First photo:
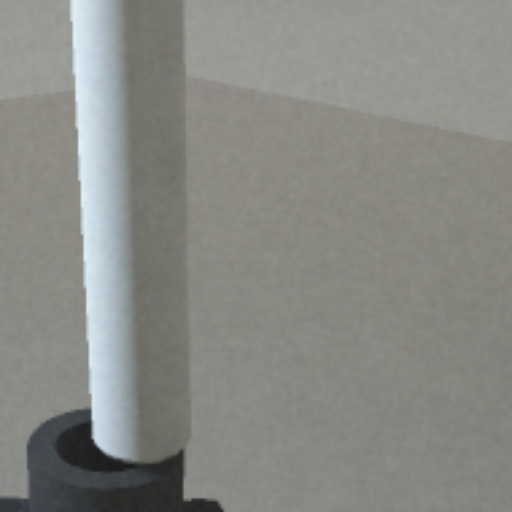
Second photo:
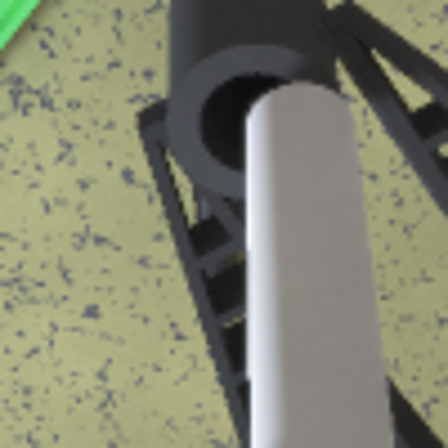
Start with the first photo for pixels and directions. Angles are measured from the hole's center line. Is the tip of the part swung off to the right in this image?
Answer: Yes.

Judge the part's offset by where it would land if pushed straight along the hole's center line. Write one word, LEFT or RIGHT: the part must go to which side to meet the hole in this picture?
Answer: LEFT

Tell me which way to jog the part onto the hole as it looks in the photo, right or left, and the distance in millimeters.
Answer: Left, 5.3 millimeters

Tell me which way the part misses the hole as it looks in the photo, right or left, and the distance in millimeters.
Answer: Right, 5.3 millimeters

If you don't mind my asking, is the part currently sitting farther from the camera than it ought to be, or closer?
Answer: closer

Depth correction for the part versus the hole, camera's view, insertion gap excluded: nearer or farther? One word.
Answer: farther

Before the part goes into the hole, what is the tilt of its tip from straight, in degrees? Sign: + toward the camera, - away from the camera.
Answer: -2°

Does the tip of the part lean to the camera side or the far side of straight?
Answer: It leans to the far side, by 2°.
